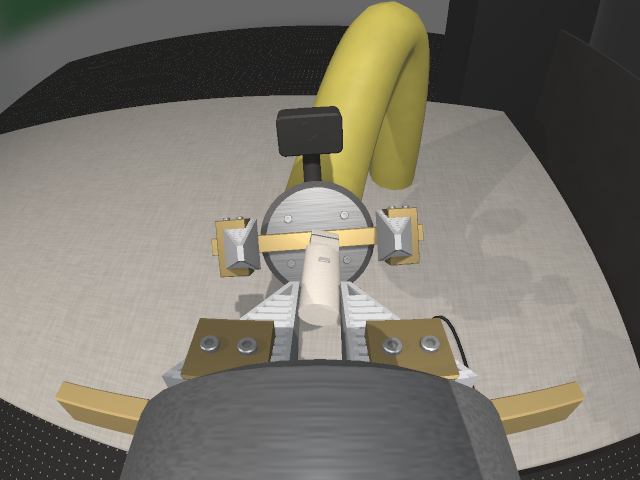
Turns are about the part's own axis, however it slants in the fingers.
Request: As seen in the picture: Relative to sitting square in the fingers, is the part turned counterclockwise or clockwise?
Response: clockwise
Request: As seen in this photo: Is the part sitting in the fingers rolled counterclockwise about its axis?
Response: no
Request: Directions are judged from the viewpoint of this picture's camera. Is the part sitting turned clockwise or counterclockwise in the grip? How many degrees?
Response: 11° clockwise
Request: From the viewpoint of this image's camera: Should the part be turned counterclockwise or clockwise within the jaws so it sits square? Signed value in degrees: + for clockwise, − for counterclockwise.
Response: -11
